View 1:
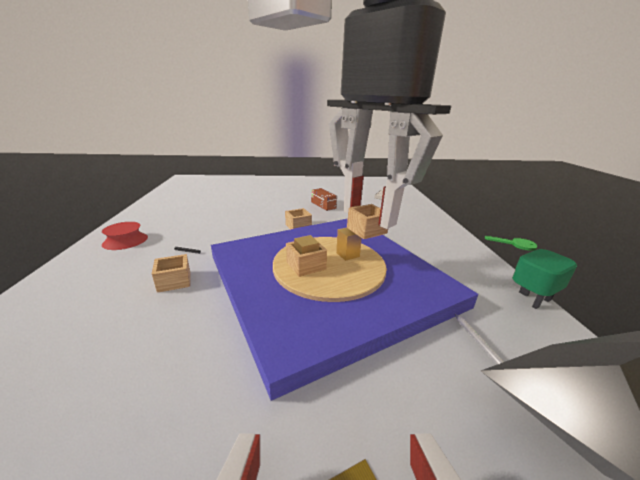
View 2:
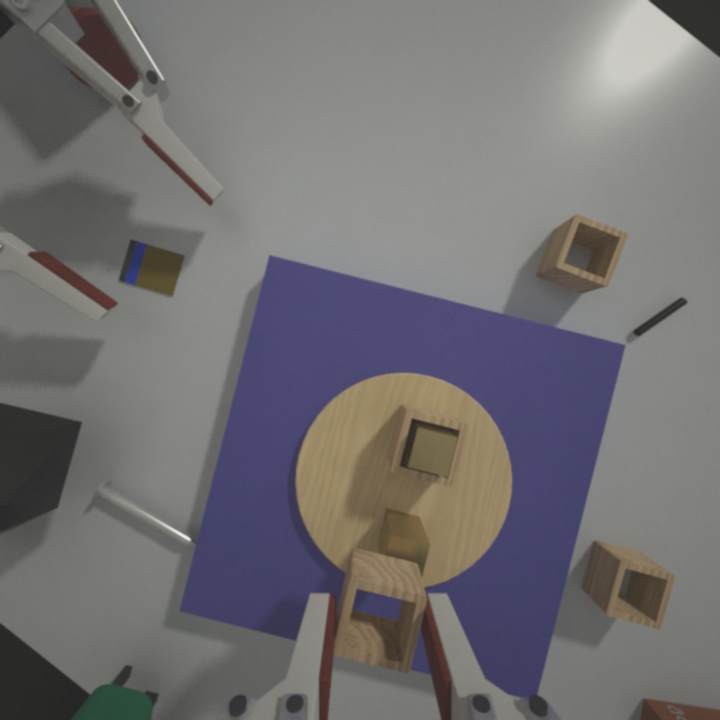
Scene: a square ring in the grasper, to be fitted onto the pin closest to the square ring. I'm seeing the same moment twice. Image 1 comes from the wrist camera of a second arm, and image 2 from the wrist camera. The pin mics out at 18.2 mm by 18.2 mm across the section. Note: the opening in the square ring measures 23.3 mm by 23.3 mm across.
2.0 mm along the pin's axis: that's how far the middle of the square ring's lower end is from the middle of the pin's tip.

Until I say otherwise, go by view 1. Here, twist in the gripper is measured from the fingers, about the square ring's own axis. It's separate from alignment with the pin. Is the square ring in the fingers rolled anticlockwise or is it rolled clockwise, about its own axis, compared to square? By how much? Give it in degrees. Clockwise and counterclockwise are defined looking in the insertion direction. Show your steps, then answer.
Across its leading end, its midline runs from (354, 233) to (378, 227)
Square in the fingers, that would run from (357, 234) to (376, 226)
So it's rolled about 13° clockwise
Answer: Clockwise, 13°
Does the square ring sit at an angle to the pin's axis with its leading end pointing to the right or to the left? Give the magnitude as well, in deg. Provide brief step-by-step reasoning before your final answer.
Leading end at (366, 230)
20 mm back along its center line: (369, 212)
If it were straight, that would be at (369, 212)
The difference has a component of 0.2 px to the right
At about 1.03 px/mm, that's 0.2 / 1.03 = 0.2 mm
Its back end leans asin(0.2 / 20) = 1° that way, so its leading end points to the left
Answer: Left, 1°
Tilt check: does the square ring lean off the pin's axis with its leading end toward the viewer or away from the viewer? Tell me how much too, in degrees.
0°
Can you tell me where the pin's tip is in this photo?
(349, 231)
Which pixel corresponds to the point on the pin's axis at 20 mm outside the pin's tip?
(351, 212)
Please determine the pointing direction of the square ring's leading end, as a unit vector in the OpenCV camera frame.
[-0.04, 0.89, 0.46]
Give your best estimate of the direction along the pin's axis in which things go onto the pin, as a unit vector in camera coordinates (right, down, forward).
[-0.03, 0.89, 0.46]
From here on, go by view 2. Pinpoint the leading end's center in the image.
(377, 588)
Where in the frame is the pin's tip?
(405, 559)
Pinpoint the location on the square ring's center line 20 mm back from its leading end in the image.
(379, 622)
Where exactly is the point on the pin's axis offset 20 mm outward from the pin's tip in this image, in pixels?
(412, 589)
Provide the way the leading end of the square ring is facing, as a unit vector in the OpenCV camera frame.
[0.01, 0.00, 1.00]
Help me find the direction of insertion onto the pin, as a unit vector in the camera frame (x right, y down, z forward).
[0.00, 0.00, 1.00]
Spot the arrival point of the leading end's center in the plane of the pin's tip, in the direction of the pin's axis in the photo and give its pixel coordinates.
(377, 585)
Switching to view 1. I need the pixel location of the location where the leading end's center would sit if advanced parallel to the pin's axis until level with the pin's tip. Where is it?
(366, 232)
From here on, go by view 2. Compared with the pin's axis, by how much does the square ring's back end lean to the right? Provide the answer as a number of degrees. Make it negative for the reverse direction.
-1
